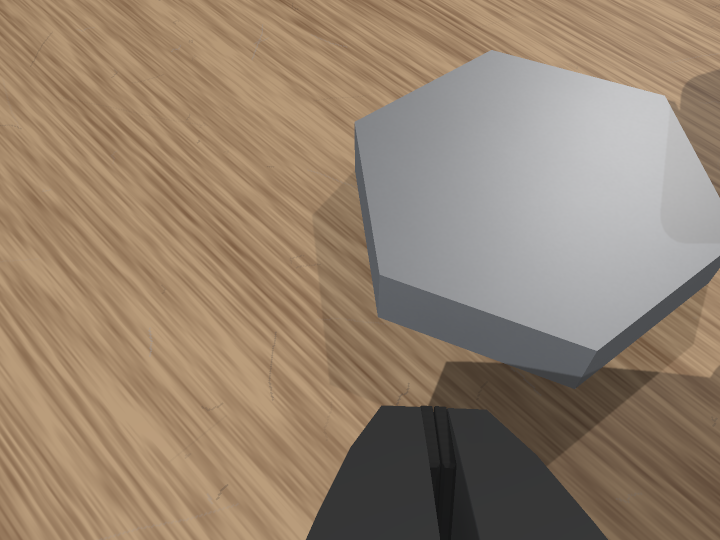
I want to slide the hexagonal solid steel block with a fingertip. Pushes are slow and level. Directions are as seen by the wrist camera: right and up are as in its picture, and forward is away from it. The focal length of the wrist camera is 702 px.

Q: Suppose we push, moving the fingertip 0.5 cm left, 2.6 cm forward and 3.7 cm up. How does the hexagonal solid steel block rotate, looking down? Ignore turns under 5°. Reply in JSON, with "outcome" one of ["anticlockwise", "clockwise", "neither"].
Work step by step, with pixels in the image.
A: The push goes from [430, 445] to [392, 232].
In the image, it goes mostly up.
The center of mass is at [528, 200]. Projected to the push's height, it's at [531, 189].
The push's line passes left of the center of mass.
Pushing up, left of the center of mass, turns it clockwise.
Answer: {"outcome": "clockwise"}

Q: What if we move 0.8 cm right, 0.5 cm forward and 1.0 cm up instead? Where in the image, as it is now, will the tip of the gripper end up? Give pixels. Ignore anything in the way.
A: [472, 381]

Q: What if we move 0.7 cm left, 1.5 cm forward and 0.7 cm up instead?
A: [386, 390]

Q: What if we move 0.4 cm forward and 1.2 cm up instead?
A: [428, 370]

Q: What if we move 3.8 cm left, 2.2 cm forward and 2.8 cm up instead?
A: [228, 277]

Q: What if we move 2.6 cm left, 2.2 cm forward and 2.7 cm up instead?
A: [287, 283]

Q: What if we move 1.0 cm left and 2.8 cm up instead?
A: [371, 277]
